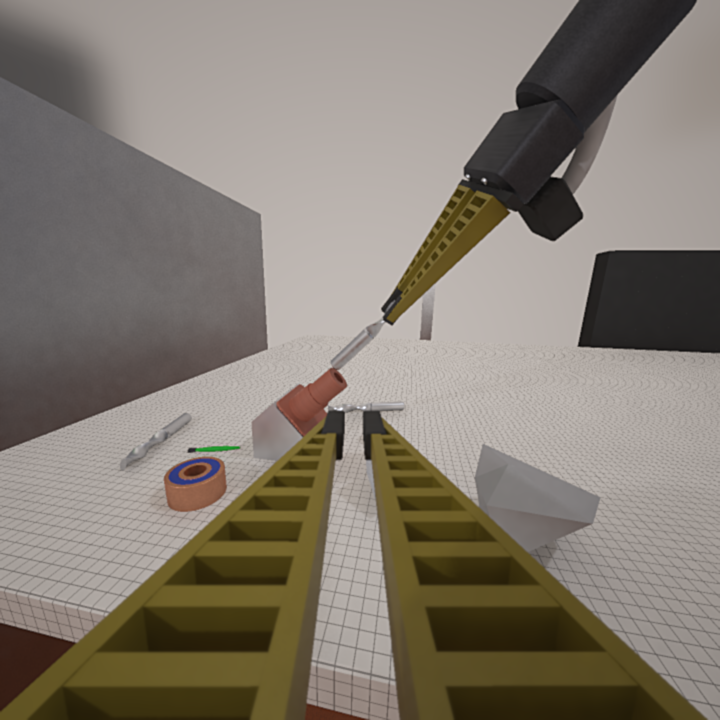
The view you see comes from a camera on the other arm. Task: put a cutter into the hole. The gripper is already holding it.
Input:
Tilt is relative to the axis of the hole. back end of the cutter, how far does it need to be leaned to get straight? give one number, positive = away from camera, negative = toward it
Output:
+4°

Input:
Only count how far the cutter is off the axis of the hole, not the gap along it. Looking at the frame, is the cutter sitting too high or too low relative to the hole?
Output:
Too high

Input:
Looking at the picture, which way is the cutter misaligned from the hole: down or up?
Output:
Up

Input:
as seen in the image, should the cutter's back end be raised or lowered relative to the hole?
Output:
it should be lowered.

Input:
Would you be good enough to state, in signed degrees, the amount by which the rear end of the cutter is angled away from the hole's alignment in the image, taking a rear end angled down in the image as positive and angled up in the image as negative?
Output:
-2°
